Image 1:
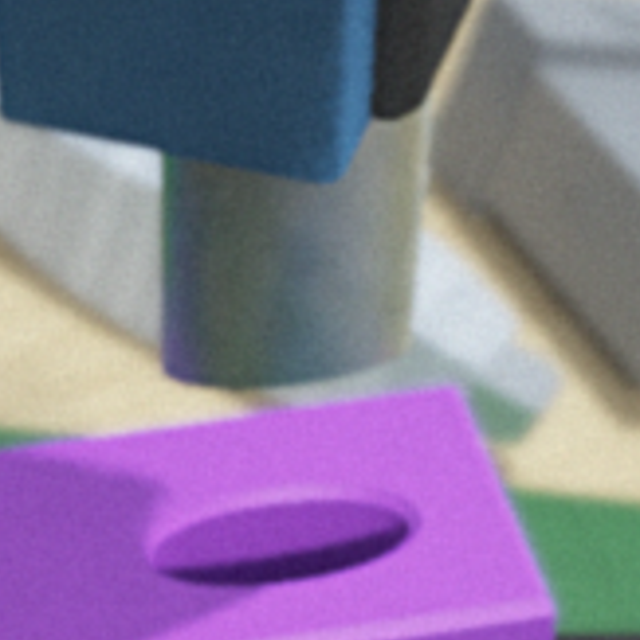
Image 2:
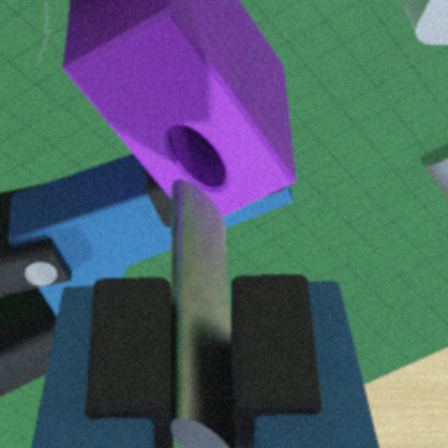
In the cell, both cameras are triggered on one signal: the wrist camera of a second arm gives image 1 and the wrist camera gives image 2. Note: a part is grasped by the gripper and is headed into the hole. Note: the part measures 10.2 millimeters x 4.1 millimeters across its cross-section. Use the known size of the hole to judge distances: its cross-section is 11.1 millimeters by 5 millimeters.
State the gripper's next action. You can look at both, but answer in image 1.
It's lined up and straight, so push it straight in.
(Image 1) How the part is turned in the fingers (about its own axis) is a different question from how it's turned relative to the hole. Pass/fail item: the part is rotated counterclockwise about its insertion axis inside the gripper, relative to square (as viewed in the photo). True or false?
True
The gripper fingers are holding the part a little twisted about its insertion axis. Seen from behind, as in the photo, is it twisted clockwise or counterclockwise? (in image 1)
Counterclockwise
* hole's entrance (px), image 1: (281, 534)
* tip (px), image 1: (286, 354)
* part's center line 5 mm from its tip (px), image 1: (291, 250)
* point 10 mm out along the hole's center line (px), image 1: (289, 347)
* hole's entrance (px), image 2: (197, 158)
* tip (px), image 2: (198, 208)
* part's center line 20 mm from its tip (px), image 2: (201, 329)
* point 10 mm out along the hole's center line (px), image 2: (199, 211)
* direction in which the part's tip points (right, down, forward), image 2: [-0.01, -0.72, 0.69]
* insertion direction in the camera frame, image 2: [-0.01, -0.72, 0.70]
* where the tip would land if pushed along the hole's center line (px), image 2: (197, 158)
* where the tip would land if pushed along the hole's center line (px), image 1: (279, 535)
